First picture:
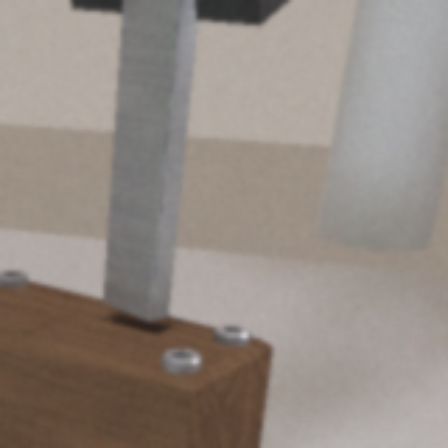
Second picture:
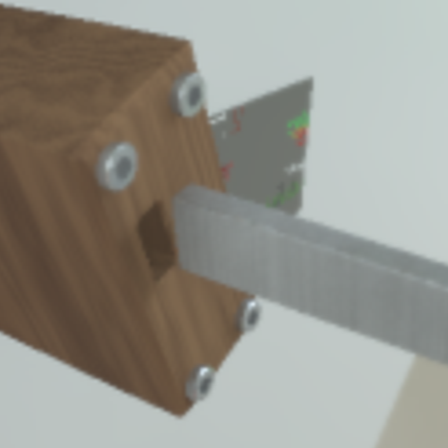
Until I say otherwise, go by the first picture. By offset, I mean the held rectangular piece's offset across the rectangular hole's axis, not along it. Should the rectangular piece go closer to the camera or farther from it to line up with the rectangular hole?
Farther

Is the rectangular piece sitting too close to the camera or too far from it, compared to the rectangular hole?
Too close

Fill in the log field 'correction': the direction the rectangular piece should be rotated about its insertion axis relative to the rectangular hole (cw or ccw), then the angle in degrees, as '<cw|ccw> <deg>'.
ccw 13

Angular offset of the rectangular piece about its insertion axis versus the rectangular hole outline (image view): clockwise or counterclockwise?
clockwise
